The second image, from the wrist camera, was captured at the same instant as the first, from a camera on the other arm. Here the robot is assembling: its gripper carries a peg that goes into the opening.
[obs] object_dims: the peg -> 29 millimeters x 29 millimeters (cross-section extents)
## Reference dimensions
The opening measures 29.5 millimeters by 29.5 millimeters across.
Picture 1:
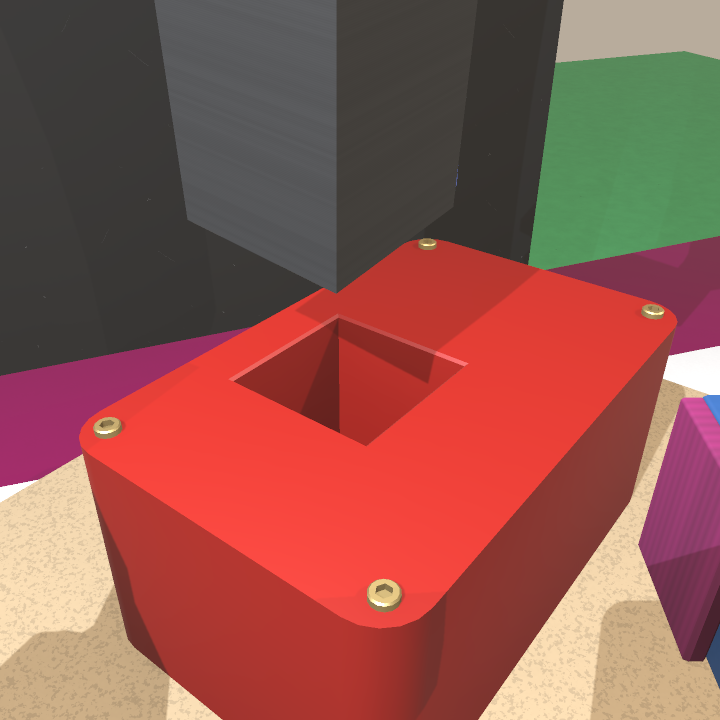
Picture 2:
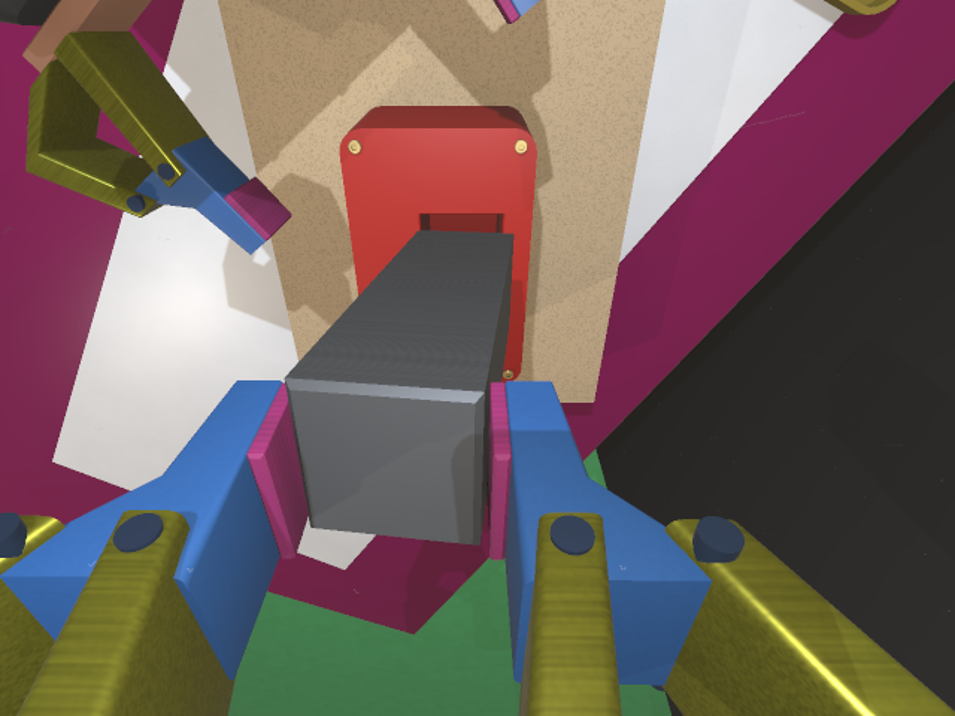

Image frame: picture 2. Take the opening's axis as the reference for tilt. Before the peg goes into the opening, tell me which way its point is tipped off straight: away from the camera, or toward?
Away
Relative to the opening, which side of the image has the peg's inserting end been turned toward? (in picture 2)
Right
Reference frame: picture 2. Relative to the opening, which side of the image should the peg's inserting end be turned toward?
Left
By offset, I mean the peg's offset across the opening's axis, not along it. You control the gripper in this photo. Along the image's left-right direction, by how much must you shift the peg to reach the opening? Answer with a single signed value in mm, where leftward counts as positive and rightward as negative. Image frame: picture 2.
+2 mm
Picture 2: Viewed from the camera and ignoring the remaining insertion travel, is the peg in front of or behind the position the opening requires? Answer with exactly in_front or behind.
in_front
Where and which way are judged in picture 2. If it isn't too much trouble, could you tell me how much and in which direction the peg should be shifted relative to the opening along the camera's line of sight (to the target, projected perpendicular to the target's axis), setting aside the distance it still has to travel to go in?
5 mm away from the camera
